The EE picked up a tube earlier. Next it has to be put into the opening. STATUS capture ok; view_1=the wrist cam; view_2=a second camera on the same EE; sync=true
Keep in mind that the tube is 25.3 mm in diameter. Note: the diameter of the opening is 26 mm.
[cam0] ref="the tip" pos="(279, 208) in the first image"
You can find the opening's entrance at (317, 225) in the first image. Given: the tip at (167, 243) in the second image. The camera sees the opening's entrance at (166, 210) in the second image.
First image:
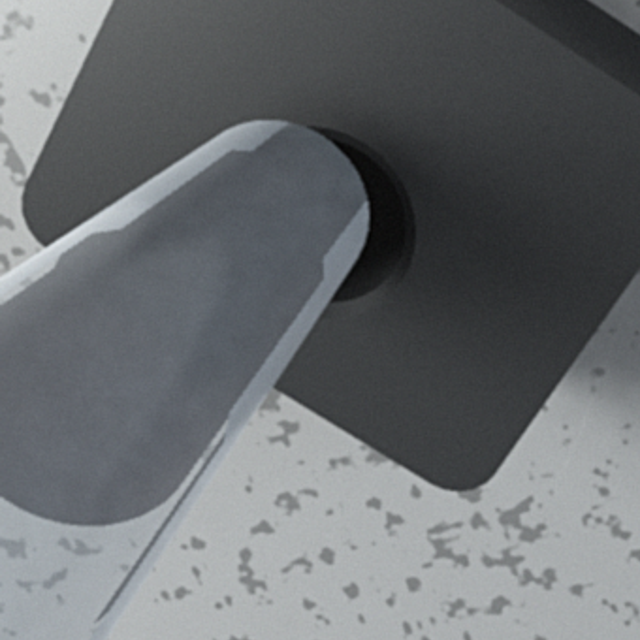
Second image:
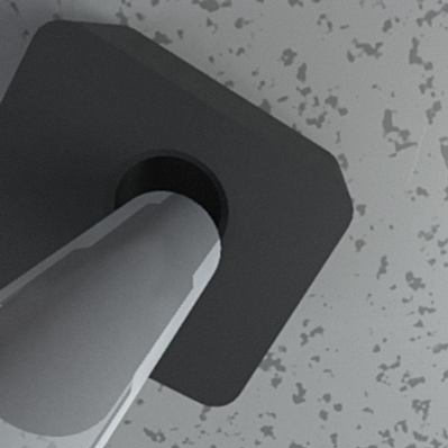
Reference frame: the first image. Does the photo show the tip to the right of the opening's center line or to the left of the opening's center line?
Left
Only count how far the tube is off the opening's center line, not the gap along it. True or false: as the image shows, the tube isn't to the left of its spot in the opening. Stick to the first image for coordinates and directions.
False
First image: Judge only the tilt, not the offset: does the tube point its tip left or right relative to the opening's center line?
Left
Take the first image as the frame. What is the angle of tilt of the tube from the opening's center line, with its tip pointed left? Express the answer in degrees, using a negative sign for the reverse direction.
5.1
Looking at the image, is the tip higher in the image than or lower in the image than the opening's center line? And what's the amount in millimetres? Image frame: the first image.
5.5 mm higher
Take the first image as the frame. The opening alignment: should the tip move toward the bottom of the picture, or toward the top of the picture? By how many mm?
5.5 mm down
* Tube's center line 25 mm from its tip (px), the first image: (221, 265)
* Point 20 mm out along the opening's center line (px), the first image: (267, 267)
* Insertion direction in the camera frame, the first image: [0.09, -0.31, 0.95]
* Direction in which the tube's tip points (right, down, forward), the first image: [0.00, -0.32, 0.95]
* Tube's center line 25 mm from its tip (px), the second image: (133, 279)
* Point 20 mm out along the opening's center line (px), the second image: (150, 231)
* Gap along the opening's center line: 10.6 mm
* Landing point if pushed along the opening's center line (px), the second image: (174, 231)
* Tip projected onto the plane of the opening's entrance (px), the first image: (304, 189)
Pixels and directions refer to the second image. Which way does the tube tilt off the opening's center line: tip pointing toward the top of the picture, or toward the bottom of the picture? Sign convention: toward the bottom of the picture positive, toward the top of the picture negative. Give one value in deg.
0.2
